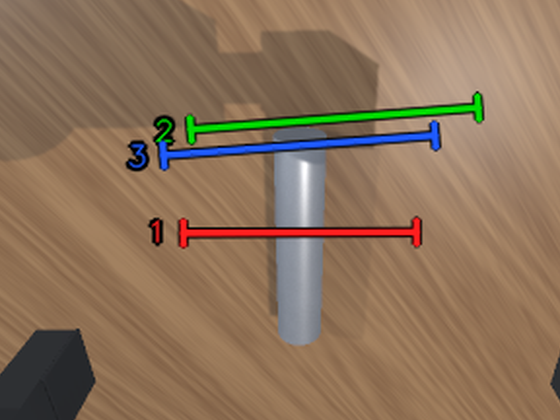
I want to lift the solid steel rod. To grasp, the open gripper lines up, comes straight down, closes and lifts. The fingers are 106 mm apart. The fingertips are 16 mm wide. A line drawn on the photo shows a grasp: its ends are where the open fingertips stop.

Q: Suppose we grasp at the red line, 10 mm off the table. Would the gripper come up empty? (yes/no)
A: no
